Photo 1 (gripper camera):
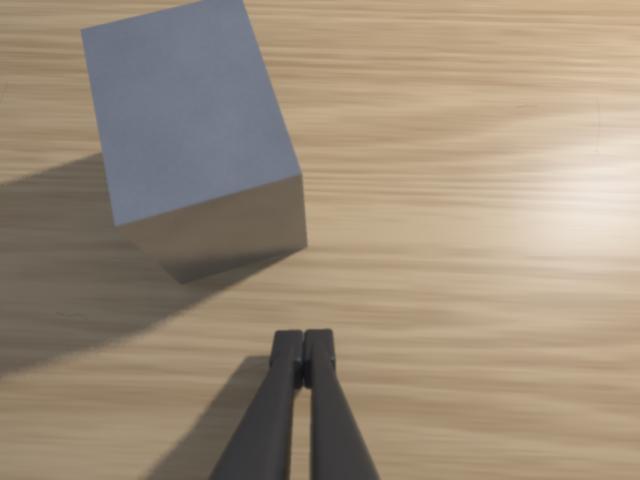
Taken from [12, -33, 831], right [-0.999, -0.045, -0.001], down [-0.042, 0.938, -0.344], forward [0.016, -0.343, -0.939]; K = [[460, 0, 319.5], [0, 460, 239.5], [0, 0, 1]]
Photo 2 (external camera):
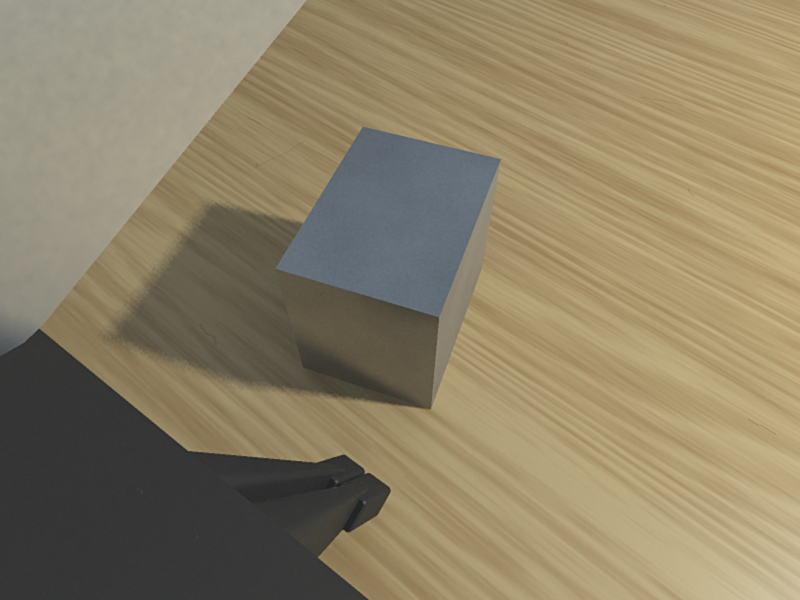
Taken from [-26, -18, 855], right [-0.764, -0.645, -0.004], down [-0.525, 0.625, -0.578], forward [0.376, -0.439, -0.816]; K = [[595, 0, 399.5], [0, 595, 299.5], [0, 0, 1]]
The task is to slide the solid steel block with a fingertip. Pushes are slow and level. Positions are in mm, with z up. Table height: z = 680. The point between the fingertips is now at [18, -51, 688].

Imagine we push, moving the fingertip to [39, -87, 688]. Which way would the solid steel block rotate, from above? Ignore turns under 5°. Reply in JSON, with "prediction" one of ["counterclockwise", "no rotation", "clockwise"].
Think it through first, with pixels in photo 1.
The push goes from [304, 343] to [248, 232].
In photo 1, it goes mostly up.
The center of mass is at [207, 151]. Projected to the push's height, it's at [220, 179].
The push's line passes through the center of mass.
Pushing up, through the center of mass, slides it with almost no turn.
Answer: {"prediction": "no rotation"}

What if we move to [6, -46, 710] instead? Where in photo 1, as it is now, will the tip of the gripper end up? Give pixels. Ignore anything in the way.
[345, 354]
